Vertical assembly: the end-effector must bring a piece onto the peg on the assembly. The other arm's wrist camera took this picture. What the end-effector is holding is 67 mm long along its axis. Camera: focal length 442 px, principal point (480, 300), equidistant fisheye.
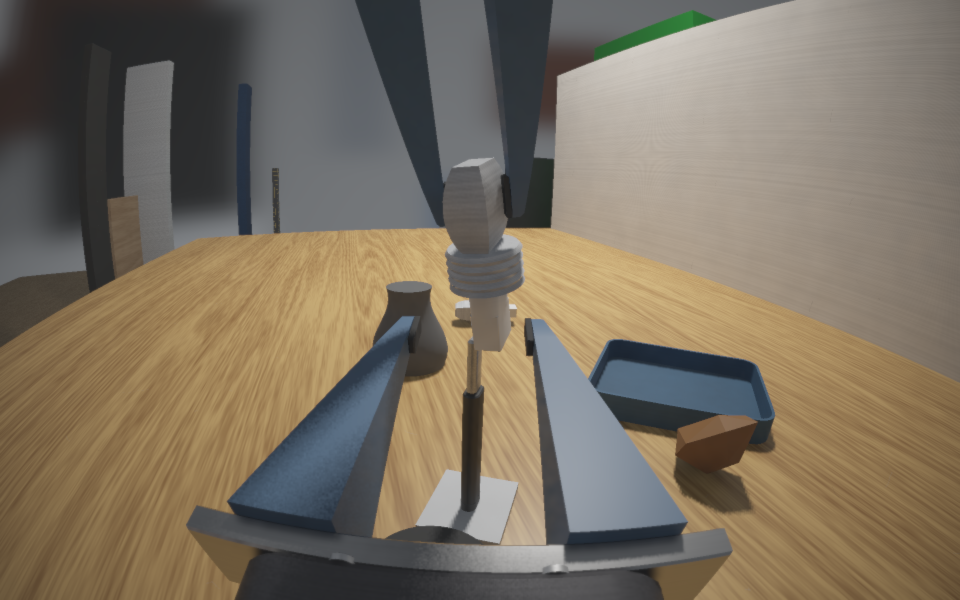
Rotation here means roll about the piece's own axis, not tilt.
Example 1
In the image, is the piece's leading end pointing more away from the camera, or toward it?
Away
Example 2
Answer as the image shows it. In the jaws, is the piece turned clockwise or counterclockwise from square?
Clockwise
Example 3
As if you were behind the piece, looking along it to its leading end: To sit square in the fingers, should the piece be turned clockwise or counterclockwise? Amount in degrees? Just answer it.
Counterclockwise, 23 degrees
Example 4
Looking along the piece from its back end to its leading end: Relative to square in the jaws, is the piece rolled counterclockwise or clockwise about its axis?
Clockwise
